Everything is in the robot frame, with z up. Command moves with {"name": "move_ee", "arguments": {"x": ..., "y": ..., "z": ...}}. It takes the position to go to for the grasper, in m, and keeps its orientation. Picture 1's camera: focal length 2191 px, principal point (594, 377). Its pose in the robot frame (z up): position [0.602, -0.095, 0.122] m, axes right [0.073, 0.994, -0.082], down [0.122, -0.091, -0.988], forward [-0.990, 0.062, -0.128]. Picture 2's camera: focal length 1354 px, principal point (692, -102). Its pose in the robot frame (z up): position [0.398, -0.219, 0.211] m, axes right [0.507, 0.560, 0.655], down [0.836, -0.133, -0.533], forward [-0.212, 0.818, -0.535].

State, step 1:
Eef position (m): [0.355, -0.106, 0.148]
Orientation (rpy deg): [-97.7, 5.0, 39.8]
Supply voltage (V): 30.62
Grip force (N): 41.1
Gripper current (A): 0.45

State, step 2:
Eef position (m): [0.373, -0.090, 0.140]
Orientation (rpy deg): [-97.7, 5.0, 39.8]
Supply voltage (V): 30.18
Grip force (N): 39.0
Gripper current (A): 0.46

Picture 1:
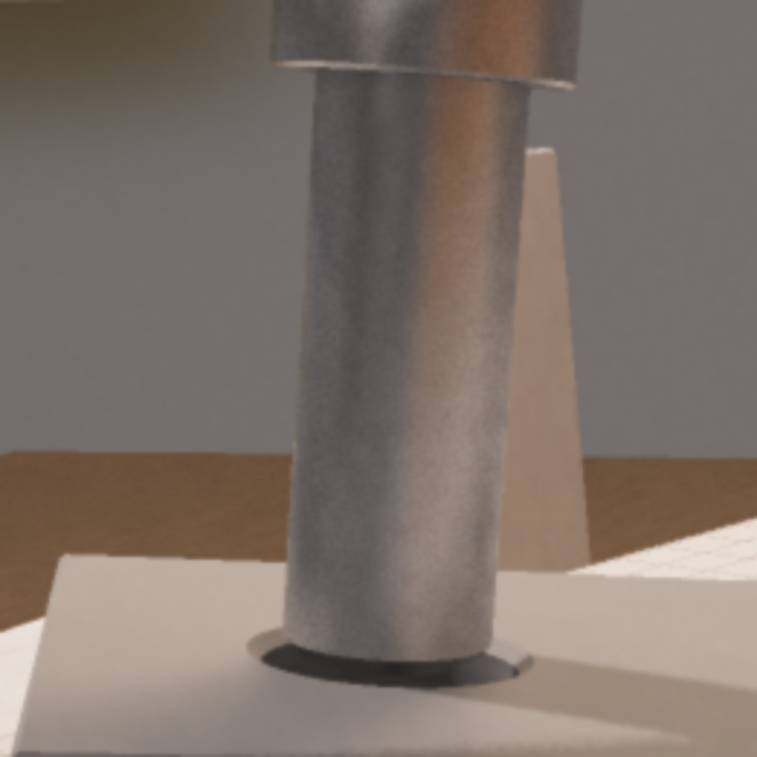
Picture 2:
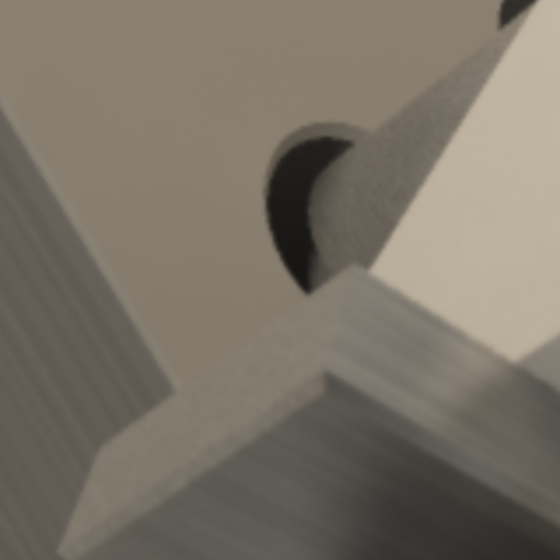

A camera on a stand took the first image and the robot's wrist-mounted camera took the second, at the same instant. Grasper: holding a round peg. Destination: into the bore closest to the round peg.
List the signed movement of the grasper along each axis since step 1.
[0.018, 0.016, -0.008]
